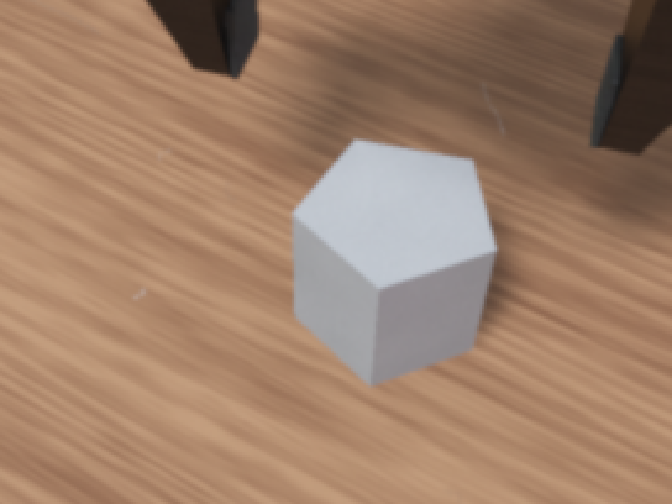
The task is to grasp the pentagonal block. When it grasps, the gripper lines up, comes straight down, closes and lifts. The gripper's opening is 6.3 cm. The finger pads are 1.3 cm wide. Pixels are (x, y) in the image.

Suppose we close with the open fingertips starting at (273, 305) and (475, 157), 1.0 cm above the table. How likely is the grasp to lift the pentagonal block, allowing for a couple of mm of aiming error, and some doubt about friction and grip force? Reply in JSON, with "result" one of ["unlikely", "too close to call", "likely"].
{"result": "likely"}
